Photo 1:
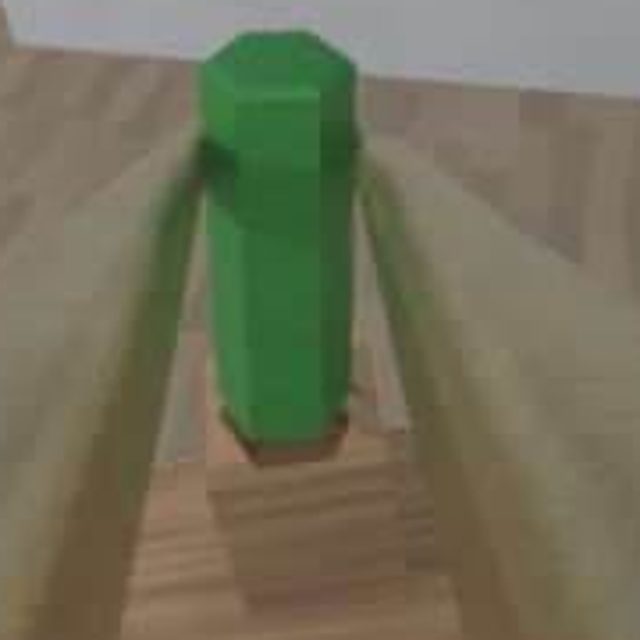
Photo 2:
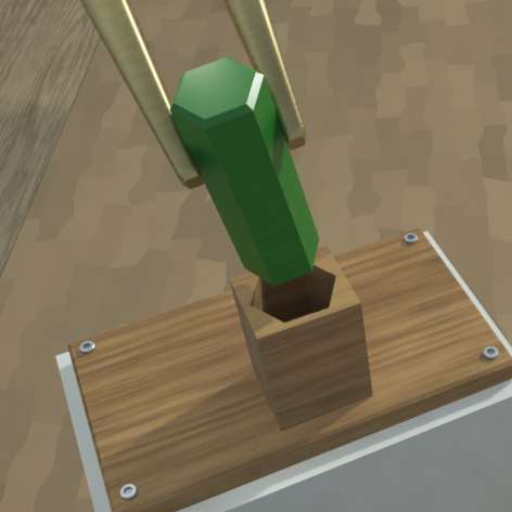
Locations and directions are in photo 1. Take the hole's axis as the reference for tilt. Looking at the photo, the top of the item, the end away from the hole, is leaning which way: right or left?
right

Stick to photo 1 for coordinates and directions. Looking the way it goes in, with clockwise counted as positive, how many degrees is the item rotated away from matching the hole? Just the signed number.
+2.7

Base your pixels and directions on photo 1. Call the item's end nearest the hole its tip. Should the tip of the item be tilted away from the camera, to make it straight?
Yes

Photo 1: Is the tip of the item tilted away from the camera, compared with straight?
No

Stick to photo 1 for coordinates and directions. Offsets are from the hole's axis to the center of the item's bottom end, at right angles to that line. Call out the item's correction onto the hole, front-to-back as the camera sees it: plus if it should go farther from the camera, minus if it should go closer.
+4.3 mm

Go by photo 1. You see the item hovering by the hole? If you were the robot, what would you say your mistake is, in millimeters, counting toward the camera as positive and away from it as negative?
+4.3 mm
